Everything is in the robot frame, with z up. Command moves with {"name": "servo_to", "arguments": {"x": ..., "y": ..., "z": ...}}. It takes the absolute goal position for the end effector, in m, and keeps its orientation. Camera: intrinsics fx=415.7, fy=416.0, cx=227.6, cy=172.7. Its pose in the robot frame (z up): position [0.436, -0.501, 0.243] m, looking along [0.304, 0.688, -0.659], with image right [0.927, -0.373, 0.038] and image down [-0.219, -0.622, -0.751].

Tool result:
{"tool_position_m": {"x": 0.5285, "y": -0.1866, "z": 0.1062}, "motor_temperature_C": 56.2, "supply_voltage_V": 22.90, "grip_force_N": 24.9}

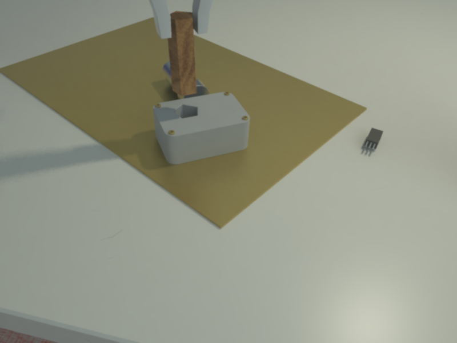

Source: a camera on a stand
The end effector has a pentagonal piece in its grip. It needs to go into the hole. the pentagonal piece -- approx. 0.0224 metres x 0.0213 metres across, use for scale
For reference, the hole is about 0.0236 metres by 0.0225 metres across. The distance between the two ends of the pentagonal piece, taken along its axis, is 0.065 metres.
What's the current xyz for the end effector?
{"x": 0.5285, "y": -0.1866, "z": 0.1062}

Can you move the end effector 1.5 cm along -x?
{"name": "servo_to", "arguments": {"x": 0.5135, "y": -0.1866, "z": 0.1062}}
